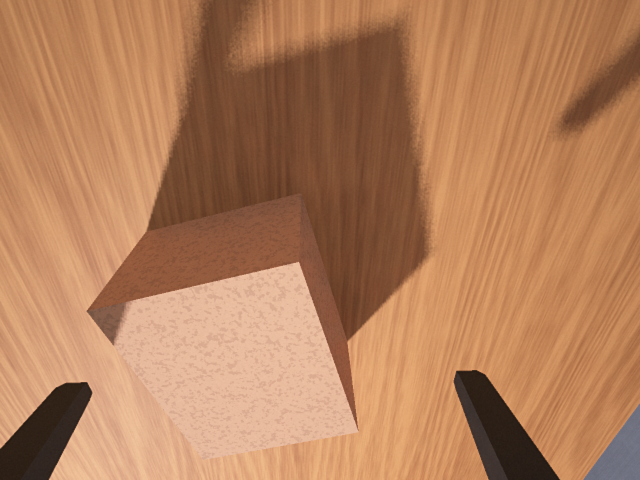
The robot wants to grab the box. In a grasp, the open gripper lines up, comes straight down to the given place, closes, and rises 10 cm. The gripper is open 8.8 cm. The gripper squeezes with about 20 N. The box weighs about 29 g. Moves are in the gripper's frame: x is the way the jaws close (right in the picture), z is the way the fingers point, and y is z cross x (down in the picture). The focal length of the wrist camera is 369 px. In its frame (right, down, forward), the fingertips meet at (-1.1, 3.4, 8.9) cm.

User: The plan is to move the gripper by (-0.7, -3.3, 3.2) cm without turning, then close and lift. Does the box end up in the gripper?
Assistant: No.

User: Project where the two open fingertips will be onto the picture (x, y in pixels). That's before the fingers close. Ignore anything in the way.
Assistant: (81, 204) and (411, 197)

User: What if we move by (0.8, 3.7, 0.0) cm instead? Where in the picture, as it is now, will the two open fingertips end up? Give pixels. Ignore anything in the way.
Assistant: (161, 469) and (459, 458)
